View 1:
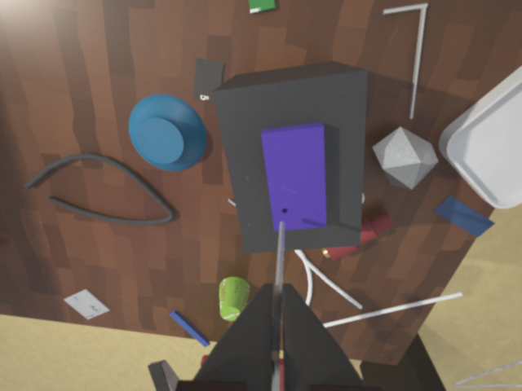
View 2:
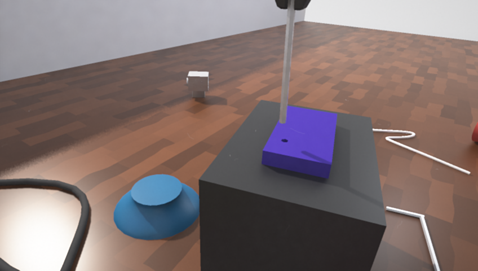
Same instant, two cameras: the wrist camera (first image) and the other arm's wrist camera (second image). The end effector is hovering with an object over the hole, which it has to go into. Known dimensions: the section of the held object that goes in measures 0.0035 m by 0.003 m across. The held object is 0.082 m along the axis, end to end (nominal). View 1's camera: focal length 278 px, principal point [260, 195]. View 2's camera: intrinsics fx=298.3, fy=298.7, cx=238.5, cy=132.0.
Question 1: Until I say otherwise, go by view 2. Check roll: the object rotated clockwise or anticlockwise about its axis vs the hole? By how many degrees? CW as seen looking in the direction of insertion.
Unclear from this view: probably between 19° clockwise and 28° anticlockwise. I'd look again from closer, or from another side.
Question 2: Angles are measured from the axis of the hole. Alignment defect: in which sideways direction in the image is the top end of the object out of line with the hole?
Left
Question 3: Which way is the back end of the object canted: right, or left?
It's canted left.
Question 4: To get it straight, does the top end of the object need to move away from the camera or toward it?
Toward
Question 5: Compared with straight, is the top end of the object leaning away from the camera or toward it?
Away
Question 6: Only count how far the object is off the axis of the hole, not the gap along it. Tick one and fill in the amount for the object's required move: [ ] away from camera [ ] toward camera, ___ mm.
Away from camera, 1.5 mm
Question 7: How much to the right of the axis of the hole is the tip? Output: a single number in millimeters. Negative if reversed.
-2.2
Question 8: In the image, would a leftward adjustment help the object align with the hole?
No
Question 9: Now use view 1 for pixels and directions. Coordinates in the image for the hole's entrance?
[284, 210]
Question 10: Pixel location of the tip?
[282, 223]
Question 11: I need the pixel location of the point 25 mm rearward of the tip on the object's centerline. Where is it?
[280, 250]
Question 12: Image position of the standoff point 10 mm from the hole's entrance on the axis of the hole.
[285, 219]
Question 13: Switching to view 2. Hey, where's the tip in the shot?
[282, 122]
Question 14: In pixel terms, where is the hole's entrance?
[284, 140]
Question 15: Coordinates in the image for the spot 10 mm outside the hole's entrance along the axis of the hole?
[286, 123]
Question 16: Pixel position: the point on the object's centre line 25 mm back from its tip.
[286, 73]
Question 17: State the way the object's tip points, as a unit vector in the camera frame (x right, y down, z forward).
[-0.01, 0.91, 0.42]
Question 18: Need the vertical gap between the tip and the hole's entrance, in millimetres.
10.8
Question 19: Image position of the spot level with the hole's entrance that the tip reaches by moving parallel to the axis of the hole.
[280, 141]
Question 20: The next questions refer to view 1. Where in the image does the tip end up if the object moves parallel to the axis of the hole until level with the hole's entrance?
[282, 213]
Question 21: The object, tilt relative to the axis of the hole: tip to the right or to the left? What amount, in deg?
3° right
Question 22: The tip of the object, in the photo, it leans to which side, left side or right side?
right
